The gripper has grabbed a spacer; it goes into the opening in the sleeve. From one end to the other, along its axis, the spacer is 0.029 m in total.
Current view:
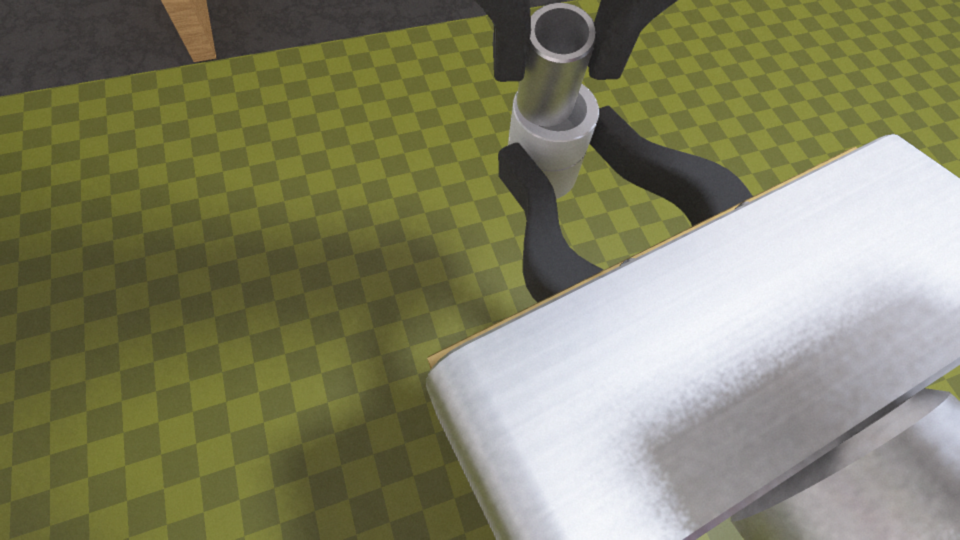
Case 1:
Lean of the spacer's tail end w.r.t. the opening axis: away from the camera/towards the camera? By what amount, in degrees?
10 degrees towards

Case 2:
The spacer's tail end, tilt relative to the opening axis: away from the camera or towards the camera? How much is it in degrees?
10 degrees towards

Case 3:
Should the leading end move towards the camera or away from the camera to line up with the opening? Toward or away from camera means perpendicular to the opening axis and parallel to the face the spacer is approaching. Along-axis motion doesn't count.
away

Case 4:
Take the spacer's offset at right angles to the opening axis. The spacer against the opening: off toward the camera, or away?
toward the camera
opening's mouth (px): (556, 106)
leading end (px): (545, 100)
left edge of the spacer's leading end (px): (517, 94)
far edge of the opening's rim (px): (561, 83)
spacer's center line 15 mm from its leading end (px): (553, 67)
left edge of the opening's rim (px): (525, 100)
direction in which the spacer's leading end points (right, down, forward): [-0.01, 0.26, 0.97]
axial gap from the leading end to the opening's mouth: 2.9 mm
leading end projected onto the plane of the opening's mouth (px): (544, 107)
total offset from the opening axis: 3.7 mm
